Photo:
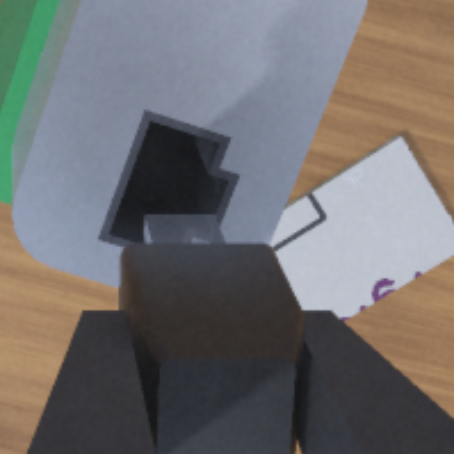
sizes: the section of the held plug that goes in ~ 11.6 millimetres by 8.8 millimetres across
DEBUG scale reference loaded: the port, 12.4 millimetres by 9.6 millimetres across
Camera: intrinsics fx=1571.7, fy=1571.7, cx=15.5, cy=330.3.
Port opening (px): (163, 189)
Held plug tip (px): (177, 271)
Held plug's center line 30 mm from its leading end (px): (214, 399)
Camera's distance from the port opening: 15.8 cm
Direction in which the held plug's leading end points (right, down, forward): [0.00, -0.37, 0.93]
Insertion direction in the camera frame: [0.00, -0.37, 0.93]
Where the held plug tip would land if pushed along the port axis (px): (168, 240)
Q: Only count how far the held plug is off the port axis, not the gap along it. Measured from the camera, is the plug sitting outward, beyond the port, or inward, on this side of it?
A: Outward
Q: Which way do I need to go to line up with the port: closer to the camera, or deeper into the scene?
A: Closer to the camera.
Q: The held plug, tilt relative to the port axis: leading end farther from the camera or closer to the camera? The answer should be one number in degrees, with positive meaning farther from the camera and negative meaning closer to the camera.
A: 0
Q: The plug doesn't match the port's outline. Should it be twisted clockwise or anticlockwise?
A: clockwise
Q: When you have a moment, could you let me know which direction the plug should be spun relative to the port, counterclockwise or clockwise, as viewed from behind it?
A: Clockwise
